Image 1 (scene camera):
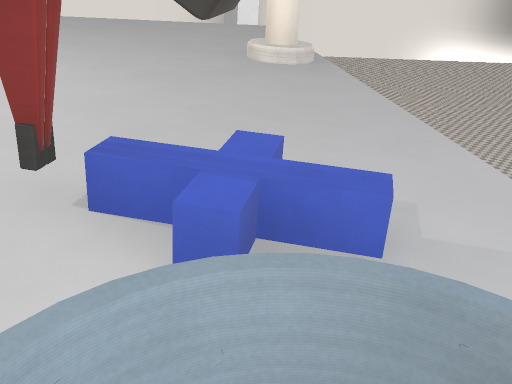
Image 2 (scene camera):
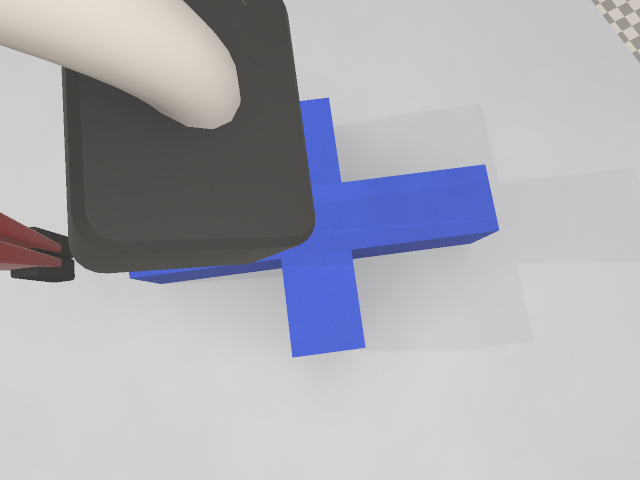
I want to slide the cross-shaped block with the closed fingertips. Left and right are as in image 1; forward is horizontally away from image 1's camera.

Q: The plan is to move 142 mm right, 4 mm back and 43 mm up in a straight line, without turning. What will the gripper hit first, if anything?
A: The cross-shaped block
